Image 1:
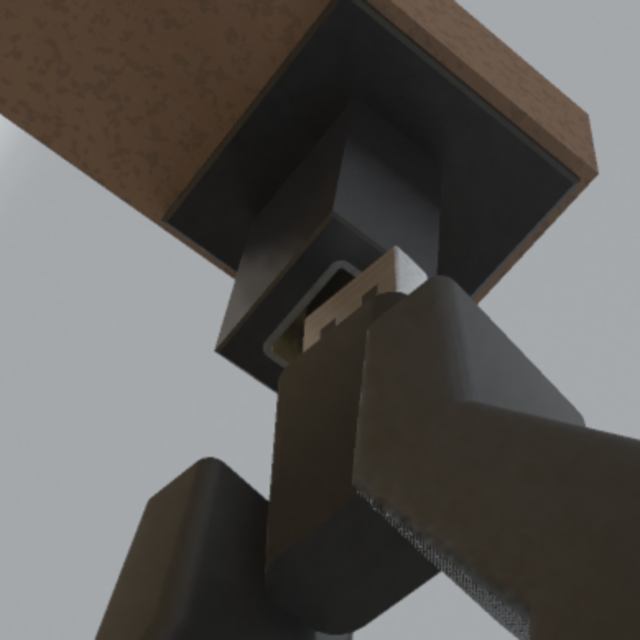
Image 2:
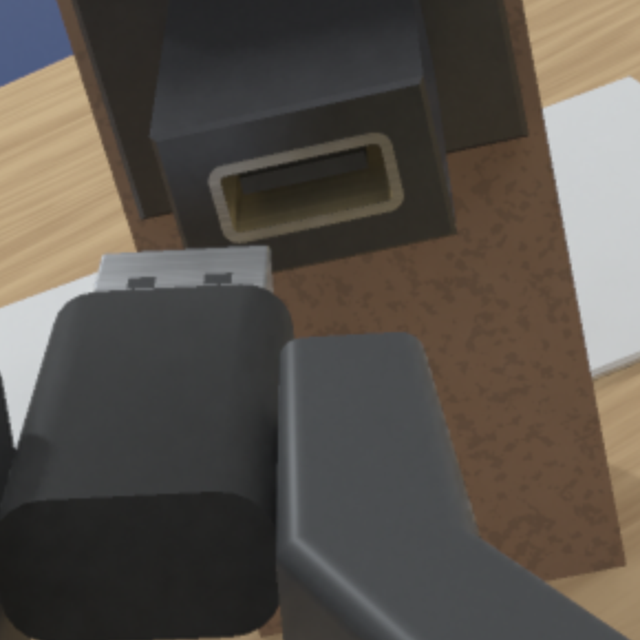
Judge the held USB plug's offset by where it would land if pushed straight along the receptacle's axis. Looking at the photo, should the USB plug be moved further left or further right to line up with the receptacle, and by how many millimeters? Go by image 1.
Further left, 3.7 mm
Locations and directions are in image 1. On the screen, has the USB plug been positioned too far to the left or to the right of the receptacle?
It has been positioned too far to the right.
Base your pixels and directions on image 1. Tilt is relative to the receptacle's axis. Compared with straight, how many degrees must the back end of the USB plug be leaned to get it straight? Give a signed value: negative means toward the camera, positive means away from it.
-2°
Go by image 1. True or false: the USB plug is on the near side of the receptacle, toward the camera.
True
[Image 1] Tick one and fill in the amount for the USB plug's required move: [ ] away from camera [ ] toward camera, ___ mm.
Away from camera, 8.1 mm
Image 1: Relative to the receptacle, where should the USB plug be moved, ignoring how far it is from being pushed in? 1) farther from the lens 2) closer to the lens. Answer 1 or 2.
1
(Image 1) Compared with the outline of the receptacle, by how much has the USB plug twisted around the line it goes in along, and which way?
Clockwise, 10°.
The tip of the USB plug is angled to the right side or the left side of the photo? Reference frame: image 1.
It is angled to the left side.
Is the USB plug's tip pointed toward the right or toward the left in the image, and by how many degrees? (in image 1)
Toward the left, 4°
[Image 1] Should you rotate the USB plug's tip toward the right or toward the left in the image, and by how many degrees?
Toward the right, 4°
